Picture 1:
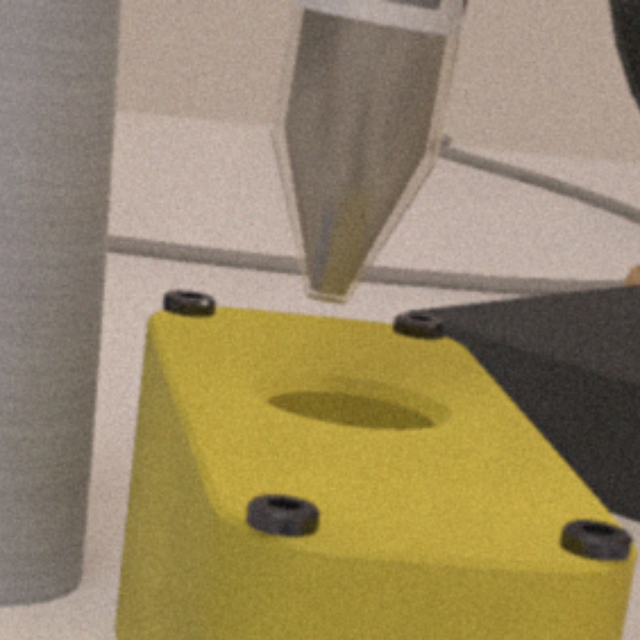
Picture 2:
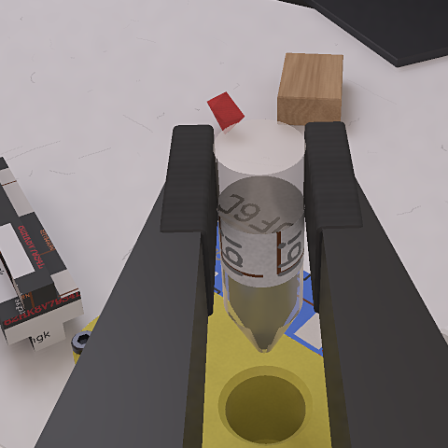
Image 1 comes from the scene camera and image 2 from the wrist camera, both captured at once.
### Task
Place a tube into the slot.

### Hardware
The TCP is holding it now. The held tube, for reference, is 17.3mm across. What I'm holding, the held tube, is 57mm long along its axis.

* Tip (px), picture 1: [326, 299]
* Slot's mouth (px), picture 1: [352, 400]
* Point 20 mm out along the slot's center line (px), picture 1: [378, 216]
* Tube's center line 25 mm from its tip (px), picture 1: [370, 55]
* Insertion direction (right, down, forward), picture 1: [-0.13, 0.93, 0.33]
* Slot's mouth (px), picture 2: [265, 403]
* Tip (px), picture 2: [264, 345]
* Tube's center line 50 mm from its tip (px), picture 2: [260, 174]
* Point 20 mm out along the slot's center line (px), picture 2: [264, 341]
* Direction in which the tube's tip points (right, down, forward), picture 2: [0.02, 0.83, 0.56]
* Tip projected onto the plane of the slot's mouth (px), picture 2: [264, 379]
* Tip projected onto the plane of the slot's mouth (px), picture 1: [312, 407]

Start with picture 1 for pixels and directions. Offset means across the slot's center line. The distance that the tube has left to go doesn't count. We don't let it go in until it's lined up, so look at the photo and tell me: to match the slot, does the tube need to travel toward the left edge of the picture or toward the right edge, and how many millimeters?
Toward the right edge, 4 mm

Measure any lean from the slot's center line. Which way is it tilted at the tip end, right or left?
left

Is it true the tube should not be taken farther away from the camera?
No

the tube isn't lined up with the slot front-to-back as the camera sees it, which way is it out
forward, toward the camera

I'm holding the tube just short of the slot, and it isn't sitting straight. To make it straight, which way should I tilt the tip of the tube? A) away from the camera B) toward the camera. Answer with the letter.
A

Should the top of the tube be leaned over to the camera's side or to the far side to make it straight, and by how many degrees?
To the camera's side, 3 degrees.
